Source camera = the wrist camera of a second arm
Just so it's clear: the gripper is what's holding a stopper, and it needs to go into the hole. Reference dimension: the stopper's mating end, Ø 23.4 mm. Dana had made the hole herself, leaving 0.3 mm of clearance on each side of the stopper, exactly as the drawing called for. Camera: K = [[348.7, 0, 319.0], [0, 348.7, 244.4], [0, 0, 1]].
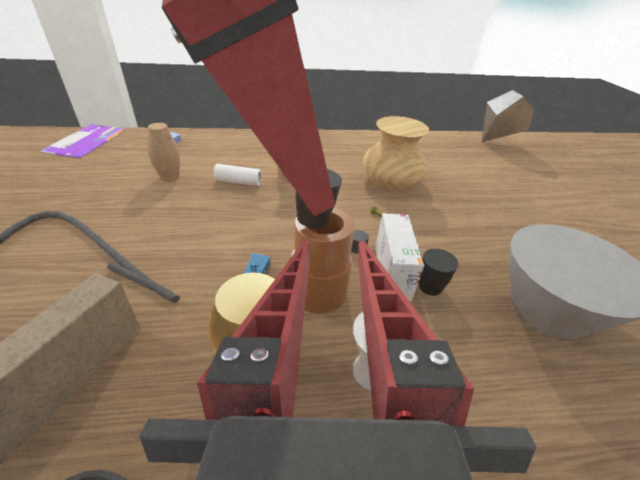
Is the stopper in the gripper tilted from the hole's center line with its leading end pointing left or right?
Left
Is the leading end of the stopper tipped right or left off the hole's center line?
Left
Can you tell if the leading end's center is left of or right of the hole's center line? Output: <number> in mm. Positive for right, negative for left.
-7.9
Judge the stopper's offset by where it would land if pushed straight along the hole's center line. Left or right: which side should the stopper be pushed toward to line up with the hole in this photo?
right
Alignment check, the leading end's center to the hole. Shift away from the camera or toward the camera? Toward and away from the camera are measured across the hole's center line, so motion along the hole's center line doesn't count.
Away
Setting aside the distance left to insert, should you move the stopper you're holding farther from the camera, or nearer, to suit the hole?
Farther
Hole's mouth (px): (324, 222)
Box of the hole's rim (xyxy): [305, 211, 344, 234]
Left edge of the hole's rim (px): (305, 220)
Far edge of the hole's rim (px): (325, 211)
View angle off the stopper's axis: 57 deg
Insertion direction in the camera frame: [-0.06, 0.76, 0.64]
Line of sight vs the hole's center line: 54 deg
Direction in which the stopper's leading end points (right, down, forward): [-0.17, 0.79, 0.59]
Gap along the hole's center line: 5.7 mm
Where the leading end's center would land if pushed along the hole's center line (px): (311, 227)
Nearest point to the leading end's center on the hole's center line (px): (325, 214)
